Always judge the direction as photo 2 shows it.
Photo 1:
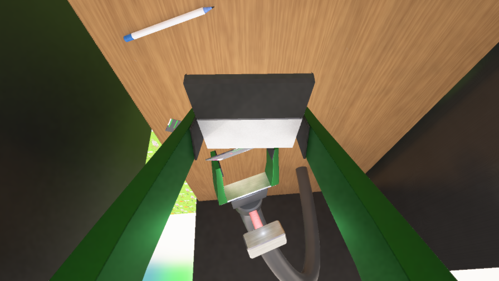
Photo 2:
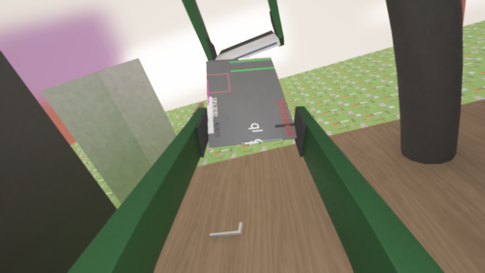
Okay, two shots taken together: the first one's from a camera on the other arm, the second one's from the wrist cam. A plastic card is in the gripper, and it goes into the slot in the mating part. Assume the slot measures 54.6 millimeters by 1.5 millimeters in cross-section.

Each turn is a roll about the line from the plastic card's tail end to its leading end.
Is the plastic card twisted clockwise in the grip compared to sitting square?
yes

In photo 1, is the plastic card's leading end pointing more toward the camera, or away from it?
toward
